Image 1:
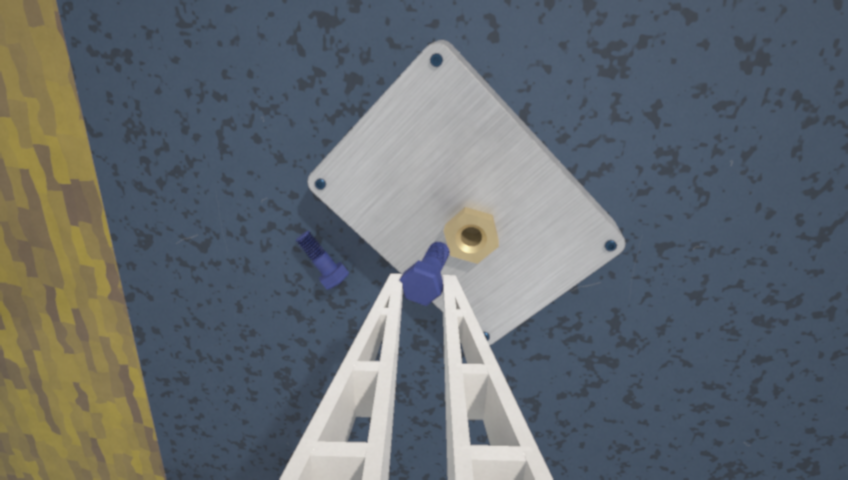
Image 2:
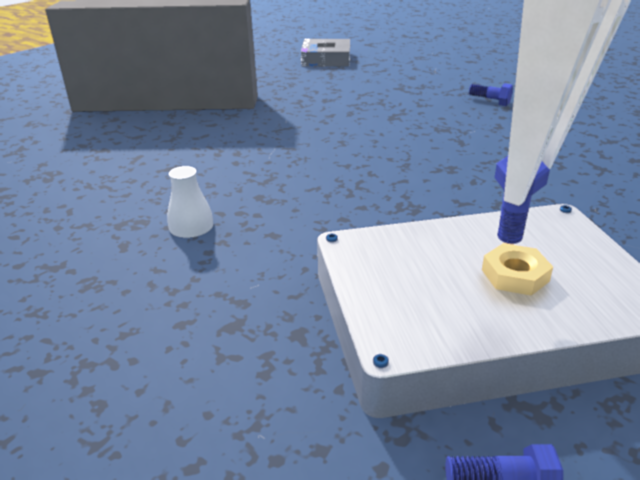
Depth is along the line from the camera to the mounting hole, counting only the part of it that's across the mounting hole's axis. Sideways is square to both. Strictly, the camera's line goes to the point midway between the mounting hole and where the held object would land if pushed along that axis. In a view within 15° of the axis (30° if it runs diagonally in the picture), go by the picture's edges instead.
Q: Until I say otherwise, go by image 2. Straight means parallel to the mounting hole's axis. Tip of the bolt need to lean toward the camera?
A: Yes
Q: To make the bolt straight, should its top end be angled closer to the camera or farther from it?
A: It should be angled farther from the camera.
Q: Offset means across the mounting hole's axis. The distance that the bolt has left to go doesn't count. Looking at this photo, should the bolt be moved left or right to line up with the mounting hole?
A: It should be moved right.
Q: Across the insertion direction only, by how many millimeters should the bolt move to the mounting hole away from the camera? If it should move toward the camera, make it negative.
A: +10 mm
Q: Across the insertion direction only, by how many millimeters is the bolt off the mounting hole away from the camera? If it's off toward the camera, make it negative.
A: -10 mm
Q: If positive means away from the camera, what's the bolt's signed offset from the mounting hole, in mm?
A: -10 mm
